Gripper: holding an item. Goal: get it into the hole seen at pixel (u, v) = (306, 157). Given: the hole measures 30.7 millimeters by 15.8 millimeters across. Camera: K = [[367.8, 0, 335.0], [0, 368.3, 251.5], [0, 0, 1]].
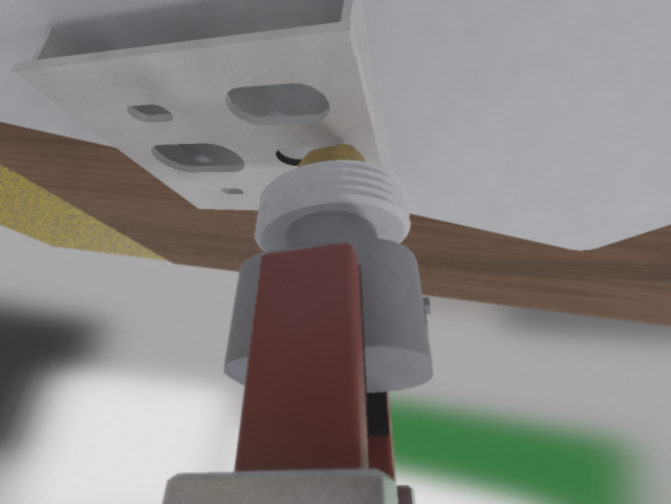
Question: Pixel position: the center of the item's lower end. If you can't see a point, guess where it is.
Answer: [331, 156]
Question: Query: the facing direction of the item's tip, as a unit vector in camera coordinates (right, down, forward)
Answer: [0.00, -0.83, 0.56]
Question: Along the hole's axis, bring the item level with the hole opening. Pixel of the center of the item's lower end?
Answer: [333, 141]
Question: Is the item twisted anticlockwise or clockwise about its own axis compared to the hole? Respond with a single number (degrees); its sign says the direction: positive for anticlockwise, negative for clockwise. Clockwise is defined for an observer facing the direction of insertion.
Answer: 0
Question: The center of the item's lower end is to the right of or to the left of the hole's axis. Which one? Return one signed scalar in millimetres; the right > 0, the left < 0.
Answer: 11
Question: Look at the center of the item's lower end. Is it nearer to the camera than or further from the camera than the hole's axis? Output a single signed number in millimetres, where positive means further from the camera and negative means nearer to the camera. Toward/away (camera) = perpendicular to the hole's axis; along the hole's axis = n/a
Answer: -18
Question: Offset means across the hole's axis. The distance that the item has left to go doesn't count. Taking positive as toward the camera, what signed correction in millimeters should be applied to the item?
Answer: -18 mm
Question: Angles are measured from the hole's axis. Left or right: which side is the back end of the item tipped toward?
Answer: Right
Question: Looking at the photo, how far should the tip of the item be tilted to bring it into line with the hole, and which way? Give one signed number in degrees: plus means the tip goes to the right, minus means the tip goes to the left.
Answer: 6°
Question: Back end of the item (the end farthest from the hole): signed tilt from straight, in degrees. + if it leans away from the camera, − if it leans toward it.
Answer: -18°
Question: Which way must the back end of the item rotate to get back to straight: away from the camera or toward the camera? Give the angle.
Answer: Away from the camera, 18°
